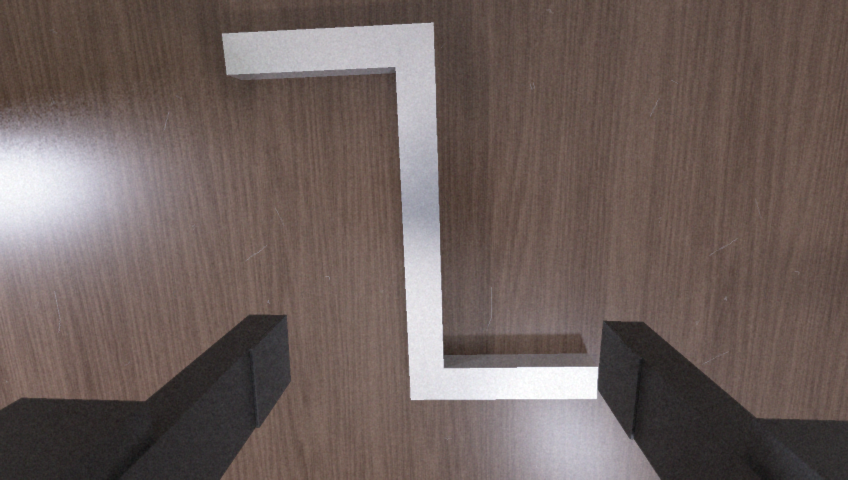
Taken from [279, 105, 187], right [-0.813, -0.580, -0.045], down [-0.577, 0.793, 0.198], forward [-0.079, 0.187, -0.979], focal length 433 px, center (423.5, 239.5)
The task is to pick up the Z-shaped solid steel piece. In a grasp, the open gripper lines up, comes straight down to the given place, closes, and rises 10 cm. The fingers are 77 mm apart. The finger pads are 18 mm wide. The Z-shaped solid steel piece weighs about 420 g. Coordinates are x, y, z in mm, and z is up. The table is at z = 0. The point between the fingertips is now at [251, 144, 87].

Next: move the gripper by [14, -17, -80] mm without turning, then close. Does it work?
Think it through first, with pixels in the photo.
Open fingertips: [349, 215] and [533, 217]
Their height above the table: 7 mm
Way in: clear.
The fingers overlap it by 6 mm from their tips.
Width at the pads: 14 mm
Once gripped, the pads press on it head-on.
Weight: about 420 g
Center of mass: [421, 225], 4 mm horizontally from the middle of where it's gripped
The pads can hold that.
Answer: Yes.

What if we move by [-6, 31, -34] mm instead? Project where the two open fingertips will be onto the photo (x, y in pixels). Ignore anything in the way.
[290, 380] and [516, 385]

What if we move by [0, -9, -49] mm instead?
[350, 268] and [567, 271]
